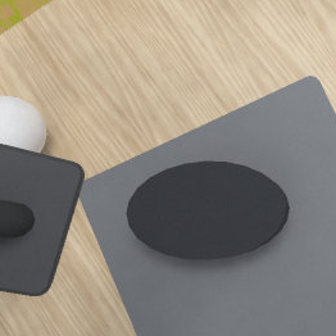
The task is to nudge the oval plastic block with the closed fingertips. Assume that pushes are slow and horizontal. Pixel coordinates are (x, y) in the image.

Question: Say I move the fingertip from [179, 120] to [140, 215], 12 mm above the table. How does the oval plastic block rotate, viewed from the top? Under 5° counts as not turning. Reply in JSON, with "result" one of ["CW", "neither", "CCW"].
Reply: {"result": "CCW"}

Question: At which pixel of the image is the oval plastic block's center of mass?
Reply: [210, 210]

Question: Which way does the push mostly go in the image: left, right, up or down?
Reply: down
